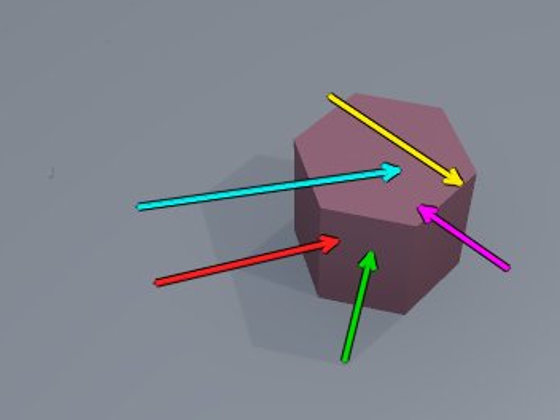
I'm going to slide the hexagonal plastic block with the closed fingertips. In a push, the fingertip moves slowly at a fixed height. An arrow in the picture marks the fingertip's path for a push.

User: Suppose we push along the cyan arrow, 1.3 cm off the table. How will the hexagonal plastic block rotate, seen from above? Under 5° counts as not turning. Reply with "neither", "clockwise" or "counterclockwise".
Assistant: clockwise
